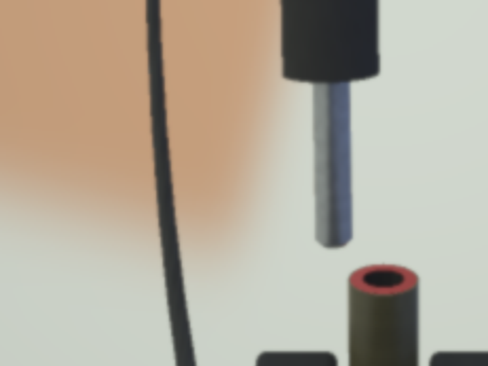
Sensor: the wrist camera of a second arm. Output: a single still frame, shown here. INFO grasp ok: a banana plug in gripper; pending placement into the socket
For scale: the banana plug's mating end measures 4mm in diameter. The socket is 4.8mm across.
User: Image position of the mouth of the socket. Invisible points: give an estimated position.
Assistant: (383, 278)

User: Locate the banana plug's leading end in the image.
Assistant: (334, 243)

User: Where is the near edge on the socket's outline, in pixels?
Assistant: (384, 288)

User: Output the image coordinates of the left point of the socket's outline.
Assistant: (362, 279)

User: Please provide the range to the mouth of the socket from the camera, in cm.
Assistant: 10.7 cm

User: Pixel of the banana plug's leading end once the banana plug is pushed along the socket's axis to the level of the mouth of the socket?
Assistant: (334, 301)

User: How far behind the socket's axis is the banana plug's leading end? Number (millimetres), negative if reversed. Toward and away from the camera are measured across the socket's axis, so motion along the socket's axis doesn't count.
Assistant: -5.3

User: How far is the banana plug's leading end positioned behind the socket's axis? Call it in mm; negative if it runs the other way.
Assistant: -5.3

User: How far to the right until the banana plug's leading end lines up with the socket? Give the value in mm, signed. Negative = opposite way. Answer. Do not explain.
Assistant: 5.3

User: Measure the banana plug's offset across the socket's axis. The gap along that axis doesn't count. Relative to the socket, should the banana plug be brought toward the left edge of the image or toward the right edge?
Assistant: It should be brought toward the right edge.
